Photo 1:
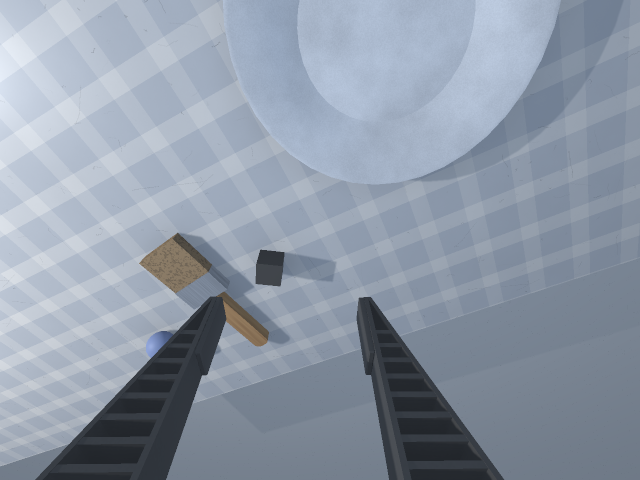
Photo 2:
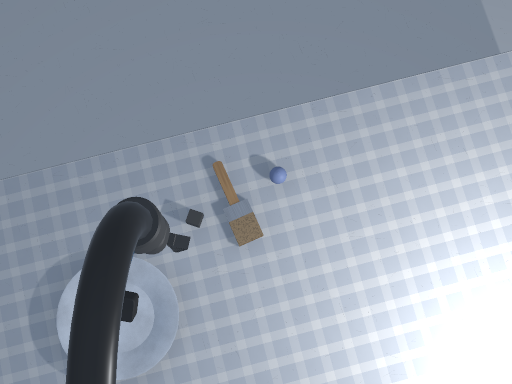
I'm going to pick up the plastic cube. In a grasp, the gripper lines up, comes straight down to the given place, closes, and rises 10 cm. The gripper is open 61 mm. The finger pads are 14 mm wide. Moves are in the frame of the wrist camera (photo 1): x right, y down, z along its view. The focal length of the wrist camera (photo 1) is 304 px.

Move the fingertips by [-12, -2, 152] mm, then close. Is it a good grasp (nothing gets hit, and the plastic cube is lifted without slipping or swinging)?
No

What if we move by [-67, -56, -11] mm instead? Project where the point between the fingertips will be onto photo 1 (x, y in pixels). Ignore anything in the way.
[130, 181]

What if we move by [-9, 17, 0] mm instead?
[271, 344]

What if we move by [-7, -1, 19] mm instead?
[282, 298]

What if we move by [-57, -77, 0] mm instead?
[168, 140]
